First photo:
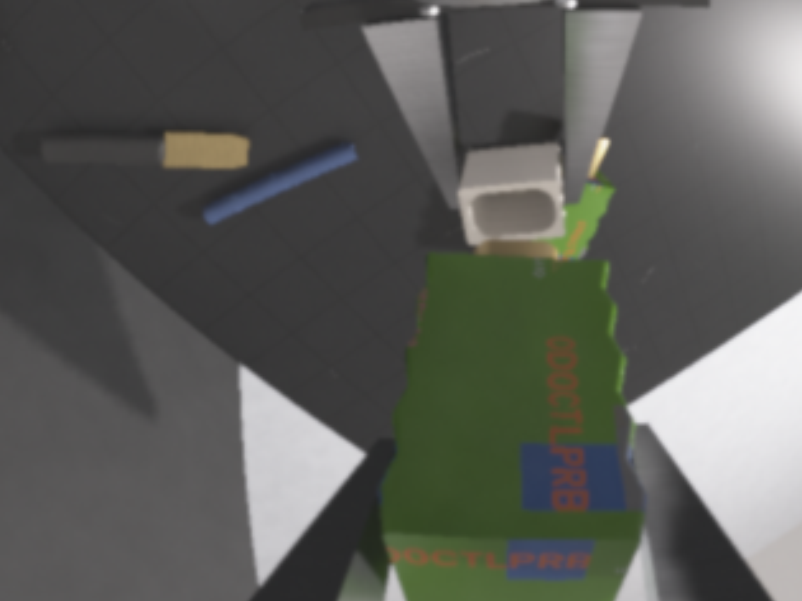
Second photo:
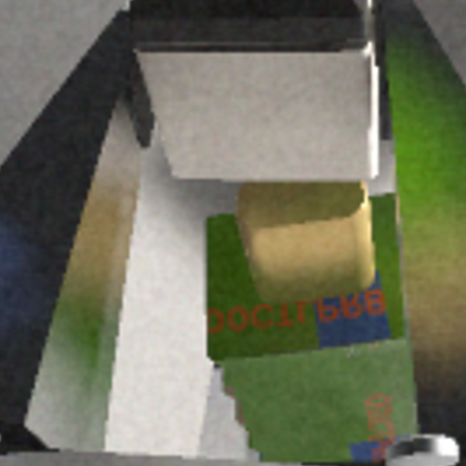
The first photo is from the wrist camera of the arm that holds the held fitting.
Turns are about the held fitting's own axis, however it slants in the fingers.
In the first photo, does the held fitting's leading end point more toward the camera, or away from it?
away

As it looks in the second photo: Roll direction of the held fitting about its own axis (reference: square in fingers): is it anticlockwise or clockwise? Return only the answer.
anticlockwise

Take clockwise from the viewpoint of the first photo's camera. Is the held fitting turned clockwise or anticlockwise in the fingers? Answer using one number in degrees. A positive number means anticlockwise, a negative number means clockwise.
-9
